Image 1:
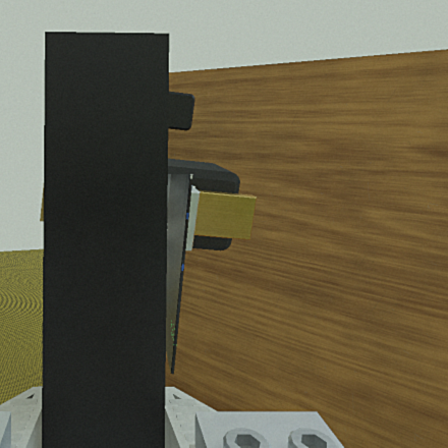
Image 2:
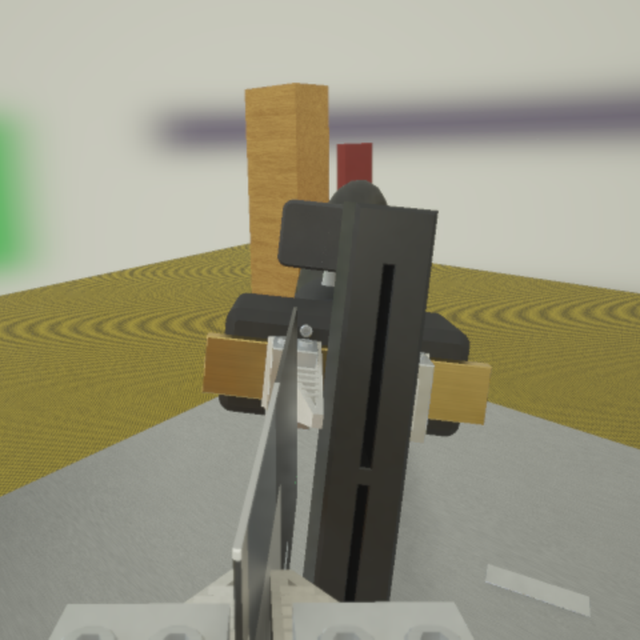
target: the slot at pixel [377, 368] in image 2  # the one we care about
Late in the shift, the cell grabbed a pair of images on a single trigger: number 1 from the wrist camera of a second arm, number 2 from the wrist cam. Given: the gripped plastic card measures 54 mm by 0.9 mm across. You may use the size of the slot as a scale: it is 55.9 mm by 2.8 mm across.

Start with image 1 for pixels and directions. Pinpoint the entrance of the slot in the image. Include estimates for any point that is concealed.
(106, 232)

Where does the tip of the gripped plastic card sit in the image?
(182, 272)

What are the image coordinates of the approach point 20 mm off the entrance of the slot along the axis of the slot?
(106, 217)

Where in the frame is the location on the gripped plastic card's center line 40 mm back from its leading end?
(168, 246)

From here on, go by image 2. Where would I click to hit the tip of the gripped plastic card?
(295, 404)

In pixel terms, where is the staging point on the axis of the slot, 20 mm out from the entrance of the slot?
(390, 396)

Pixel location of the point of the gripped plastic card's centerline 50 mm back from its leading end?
(275, 537)

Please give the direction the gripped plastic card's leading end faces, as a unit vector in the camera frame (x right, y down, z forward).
[0.12, -0.16, 0.98]

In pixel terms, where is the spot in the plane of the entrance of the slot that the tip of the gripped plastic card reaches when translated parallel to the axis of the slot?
(295, 401)

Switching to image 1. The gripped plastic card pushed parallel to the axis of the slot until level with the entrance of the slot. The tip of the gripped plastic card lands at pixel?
(183, 275)

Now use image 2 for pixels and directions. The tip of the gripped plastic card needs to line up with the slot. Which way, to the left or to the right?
Right

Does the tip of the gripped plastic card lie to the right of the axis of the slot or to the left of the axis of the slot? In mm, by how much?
Left, 23.3 mm

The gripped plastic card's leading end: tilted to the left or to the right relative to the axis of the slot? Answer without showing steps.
Right

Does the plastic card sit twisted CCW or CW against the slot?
It sits twisted 6° CCW.

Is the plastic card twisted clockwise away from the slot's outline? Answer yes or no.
No

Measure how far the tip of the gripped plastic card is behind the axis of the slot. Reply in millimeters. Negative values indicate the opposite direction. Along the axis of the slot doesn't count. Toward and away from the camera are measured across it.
+4.7

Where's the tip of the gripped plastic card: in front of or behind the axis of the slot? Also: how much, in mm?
Behind, 4.7 mm

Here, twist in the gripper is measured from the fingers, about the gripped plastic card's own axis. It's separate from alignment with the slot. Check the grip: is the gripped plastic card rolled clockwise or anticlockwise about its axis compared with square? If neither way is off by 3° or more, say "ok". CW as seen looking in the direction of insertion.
ok

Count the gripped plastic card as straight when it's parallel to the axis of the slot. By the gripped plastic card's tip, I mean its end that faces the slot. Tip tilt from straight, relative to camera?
4° toward the camera.

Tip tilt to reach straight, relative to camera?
4° away from the camera.
